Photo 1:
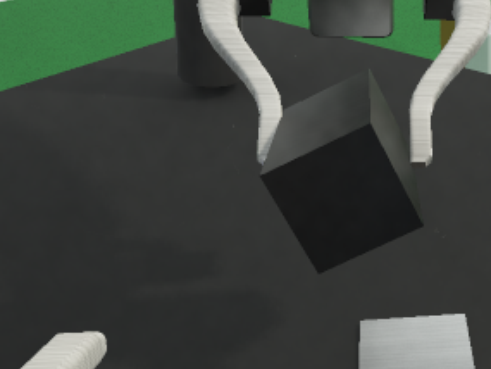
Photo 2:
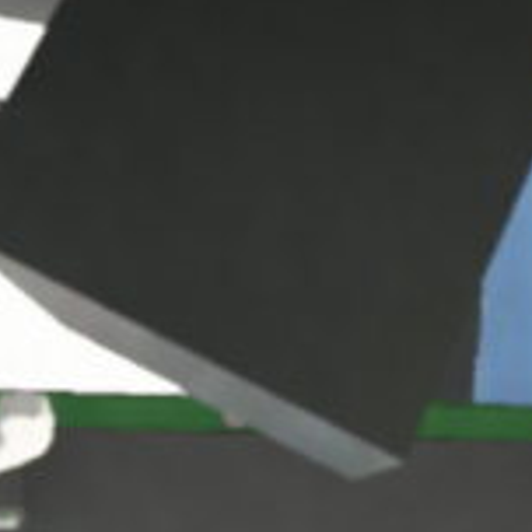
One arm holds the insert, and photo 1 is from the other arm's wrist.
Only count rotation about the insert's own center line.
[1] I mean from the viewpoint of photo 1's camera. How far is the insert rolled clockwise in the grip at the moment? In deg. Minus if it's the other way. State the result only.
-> -27
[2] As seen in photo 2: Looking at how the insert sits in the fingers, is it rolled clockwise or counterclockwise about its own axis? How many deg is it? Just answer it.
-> 27 degrees clockwise
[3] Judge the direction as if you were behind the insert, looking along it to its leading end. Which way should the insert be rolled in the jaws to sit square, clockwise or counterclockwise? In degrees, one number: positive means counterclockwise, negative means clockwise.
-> 27
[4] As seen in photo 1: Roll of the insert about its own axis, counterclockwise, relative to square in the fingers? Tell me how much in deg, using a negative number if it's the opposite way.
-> 27
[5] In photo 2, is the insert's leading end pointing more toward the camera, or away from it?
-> away
